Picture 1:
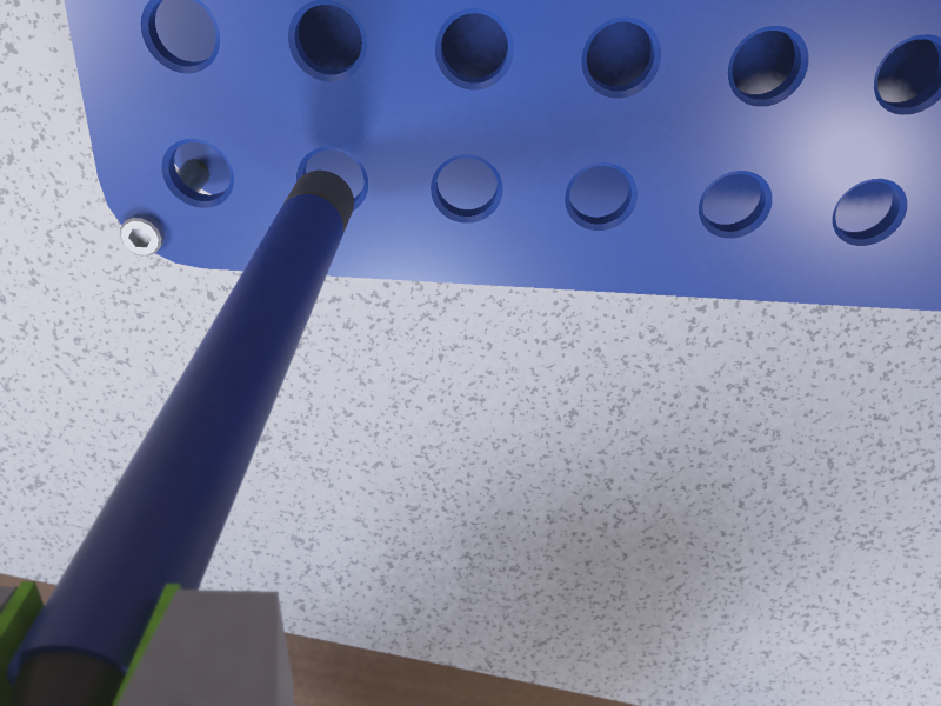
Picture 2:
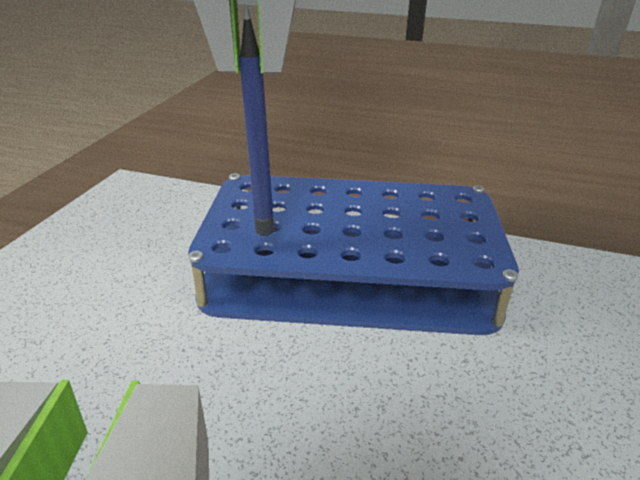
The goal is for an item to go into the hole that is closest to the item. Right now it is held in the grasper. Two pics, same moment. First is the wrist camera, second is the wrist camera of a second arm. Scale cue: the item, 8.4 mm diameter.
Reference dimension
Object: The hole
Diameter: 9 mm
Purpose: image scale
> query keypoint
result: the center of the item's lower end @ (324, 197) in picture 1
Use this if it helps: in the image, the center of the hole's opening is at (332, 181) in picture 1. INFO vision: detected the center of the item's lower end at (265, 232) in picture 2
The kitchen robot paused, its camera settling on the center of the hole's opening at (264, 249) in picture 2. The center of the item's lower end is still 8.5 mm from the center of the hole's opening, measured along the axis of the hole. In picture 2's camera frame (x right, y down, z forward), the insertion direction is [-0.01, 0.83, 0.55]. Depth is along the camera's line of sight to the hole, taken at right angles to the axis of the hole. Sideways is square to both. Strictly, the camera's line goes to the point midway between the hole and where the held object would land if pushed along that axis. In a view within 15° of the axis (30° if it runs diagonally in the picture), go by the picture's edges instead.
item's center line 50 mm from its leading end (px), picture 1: (213, 421)

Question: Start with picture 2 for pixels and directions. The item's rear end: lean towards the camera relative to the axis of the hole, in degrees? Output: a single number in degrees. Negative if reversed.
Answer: 0
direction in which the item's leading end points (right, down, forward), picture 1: [0.05, -0.54, 0.84]

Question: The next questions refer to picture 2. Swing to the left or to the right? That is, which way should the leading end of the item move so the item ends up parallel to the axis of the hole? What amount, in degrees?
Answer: left, 1°
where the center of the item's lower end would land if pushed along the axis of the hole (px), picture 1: (334, 175)

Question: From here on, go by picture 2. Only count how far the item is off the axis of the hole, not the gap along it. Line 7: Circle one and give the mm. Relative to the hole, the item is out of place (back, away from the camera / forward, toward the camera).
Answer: Back, away from the camera, 0.9 mm

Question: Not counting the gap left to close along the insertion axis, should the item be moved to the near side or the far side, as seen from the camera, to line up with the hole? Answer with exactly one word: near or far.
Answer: near
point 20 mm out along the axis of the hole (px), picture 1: (306, 239)
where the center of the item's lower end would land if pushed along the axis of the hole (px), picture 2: (265, 247)

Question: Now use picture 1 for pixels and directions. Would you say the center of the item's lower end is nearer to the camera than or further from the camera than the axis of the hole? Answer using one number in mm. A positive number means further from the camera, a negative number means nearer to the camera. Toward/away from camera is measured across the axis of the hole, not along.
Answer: -1.1

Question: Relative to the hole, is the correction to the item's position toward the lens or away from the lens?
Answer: Away from the lens
